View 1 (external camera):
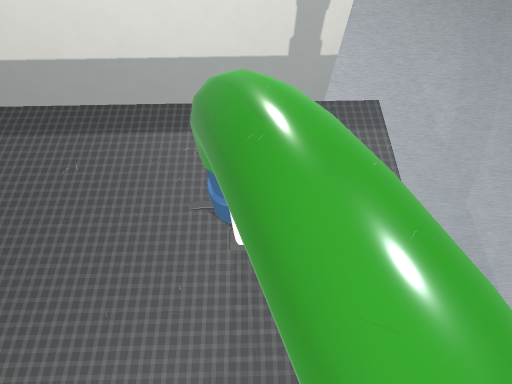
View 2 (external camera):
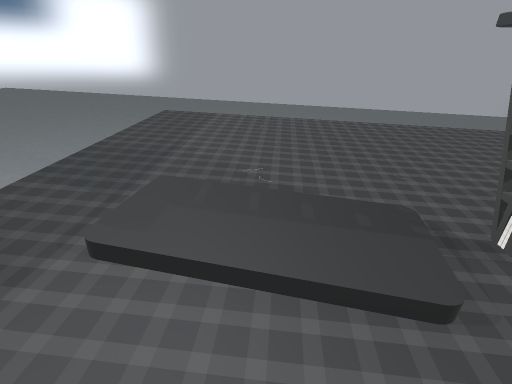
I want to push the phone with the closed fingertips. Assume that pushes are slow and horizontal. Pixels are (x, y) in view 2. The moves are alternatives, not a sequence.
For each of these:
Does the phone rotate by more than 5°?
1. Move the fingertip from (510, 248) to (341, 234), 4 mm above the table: No
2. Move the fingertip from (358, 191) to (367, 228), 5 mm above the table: Yes
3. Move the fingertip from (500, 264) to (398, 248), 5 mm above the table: No
